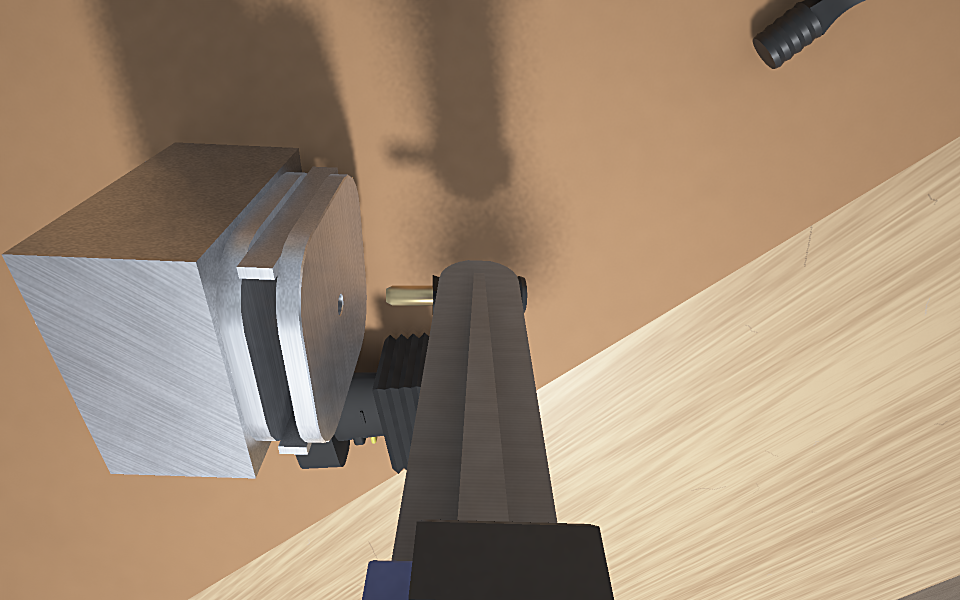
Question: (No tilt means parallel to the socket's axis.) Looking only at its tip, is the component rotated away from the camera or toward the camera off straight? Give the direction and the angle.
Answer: Toward the camera, 5°

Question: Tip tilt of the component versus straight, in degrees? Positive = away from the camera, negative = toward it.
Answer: -5°

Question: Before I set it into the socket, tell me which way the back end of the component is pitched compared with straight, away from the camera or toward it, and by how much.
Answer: Away from the camera by 5°

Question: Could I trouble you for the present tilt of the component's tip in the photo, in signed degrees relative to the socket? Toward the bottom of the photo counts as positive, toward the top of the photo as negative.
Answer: +2°

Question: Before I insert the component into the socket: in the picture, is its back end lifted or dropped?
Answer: Lifted

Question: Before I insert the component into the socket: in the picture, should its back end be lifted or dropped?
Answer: Dropped

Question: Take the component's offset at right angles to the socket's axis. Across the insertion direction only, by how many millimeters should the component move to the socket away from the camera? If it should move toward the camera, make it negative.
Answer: +5 mm

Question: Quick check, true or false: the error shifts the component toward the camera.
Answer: True

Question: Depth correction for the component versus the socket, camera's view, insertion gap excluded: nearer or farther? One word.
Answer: farther

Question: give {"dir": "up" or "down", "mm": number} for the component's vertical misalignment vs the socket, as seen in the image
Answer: {"dir": "up", "mm": 3}

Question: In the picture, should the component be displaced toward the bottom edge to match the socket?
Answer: Yes

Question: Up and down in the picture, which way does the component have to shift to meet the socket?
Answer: Down
